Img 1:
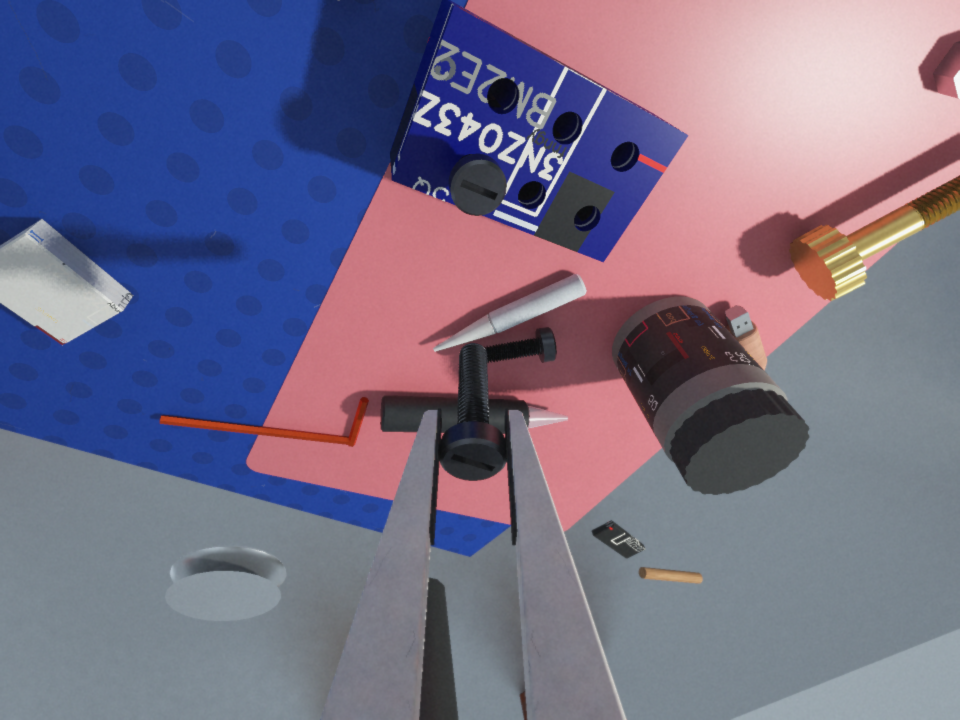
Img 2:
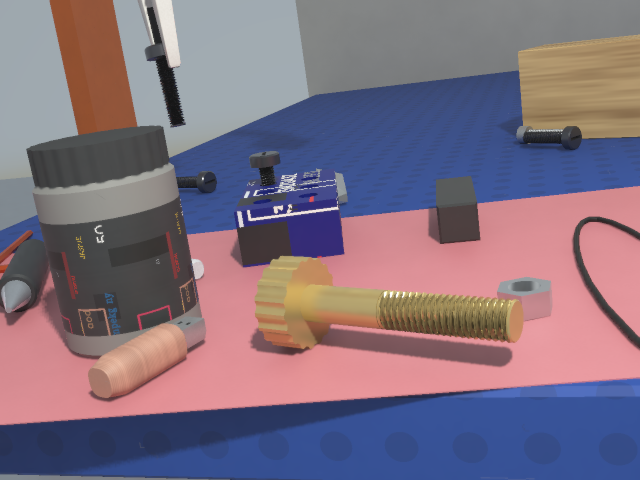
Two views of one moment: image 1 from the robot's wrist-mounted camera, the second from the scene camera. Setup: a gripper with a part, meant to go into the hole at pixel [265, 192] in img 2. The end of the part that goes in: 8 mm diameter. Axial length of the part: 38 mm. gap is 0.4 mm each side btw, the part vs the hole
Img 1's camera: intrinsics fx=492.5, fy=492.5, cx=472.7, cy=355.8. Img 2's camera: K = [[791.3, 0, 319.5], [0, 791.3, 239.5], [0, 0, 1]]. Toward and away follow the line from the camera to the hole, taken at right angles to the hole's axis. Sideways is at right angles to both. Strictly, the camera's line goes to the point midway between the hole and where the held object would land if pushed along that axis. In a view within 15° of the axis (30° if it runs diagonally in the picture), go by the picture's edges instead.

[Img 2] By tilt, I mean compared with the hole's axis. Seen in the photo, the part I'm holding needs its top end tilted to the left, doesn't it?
No

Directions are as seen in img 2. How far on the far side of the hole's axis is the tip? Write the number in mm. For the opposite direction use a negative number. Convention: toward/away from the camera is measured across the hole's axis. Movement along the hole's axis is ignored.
14.1

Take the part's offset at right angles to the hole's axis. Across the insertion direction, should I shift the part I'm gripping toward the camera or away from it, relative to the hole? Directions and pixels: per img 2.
I should shift it toward the camera.

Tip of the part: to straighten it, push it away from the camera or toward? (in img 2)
Away

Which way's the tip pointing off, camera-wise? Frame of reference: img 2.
Toward the camera.
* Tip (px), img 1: [473, 353]
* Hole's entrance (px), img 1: [532, 195]
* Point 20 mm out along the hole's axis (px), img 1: [549, 223]
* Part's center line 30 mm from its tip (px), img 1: [473, 434]
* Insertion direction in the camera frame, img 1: [-0.15, -0.64, 0.76]
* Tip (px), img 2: [178, 126]
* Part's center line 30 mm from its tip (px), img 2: [163, 63]
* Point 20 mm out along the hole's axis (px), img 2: [259, 150]
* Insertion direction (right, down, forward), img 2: [0.14, 0.96, 0.25]
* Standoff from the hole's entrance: 35.9 mm
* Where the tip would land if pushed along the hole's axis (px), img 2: [191, 199]
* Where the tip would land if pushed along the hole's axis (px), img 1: [457, 286]

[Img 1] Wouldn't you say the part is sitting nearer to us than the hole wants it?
No

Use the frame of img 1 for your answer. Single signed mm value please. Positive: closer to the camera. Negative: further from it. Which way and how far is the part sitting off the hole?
-19.9
